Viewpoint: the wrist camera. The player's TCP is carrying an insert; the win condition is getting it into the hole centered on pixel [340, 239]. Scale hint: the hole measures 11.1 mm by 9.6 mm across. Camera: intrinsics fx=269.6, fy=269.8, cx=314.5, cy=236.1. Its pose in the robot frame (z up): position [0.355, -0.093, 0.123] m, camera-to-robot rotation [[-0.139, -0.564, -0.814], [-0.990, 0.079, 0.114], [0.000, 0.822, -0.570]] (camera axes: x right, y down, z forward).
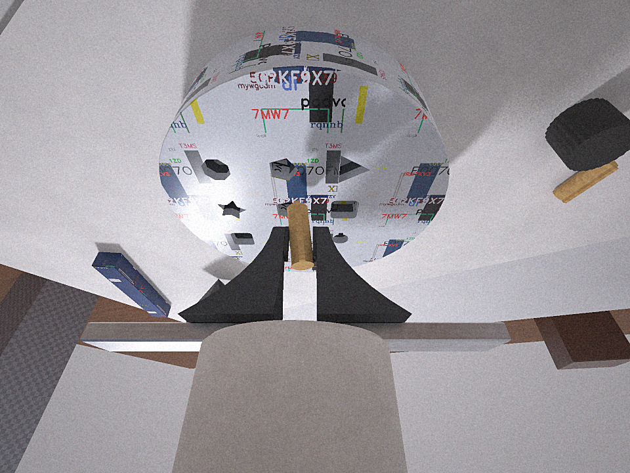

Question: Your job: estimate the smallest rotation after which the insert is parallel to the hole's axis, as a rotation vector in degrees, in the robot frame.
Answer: [-5, 7, 0]
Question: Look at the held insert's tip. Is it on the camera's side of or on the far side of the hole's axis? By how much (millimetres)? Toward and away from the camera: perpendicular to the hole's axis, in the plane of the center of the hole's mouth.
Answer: Camera's side, 38.4 mm
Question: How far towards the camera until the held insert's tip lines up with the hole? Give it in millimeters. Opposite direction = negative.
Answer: -38.4
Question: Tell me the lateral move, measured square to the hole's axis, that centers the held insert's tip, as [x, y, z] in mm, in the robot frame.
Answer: [-40.5, -17.6, 0.0]
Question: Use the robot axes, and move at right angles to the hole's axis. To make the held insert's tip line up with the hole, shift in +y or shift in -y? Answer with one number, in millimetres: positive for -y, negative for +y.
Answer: 17.6
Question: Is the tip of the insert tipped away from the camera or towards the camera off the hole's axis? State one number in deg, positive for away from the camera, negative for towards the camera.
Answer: -6
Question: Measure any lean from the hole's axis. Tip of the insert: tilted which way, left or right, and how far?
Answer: 6° to the left
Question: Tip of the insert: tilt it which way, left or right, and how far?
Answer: 6° to the right
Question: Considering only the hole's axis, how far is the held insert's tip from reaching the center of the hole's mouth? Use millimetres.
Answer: 8.6 mm
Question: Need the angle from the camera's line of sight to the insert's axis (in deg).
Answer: 55°
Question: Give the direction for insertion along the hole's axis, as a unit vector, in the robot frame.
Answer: [0.00, 0.00, -1.00]
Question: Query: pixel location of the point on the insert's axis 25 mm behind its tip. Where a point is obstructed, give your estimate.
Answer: (302, 258)
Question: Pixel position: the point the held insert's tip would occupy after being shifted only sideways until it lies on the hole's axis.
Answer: (341, 251)
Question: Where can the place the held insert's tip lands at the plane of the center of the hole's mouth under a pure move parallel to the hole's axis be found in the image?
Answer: (298, 194)
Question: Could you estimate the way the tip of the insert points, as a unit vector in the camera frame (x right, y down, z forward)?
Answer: [-0.11, -0.87, 0.47]
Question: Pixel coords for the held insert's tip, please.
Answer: (297, 208)
